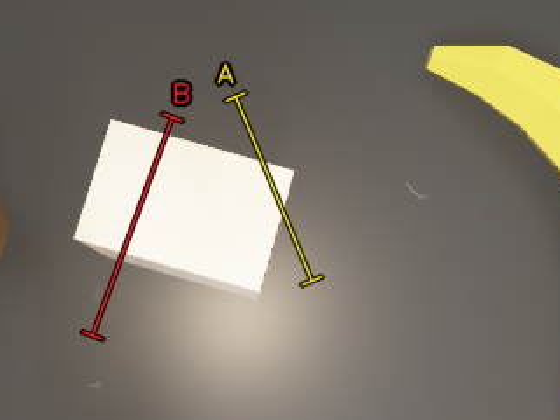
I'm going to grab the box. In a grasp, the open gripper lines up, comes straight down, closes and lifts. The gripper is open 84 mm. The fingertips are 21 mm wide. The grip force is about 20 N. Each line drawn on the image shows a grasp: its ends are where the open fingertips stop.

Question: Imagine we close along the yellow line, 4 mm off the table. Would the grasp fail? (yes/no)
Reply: yes
